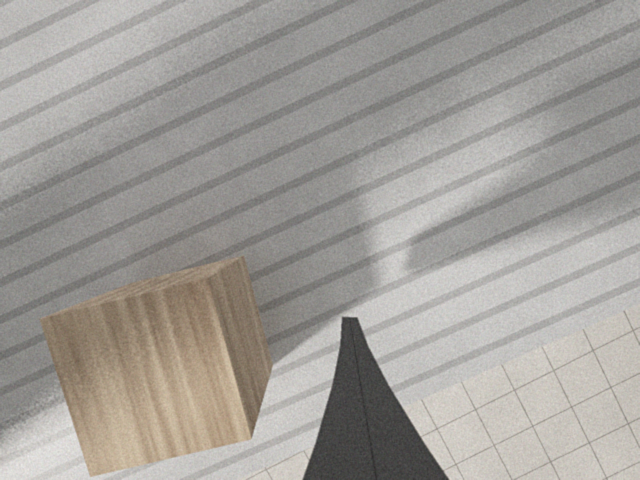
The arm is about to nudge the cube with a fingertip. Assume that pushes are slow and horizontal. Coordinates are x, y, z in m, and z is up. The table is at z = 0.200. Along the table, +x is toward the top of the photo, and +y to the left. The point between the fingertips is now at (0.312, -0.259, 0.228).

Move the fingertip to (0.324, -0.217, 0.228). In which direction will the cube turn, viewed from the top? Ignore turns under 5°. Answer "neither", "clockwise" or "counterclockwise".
counterclockwise

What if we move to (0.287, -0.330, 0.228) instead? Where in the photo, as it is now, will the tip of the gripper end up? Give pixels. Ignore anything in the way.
(568, 408)

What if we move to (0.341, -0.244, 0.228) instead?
(300, 238)

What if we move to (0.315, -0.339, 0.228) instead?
(602, 320)

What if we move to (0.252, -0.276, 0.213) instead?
(389, 475)

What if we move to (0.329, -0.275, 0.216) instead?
(391, 271)
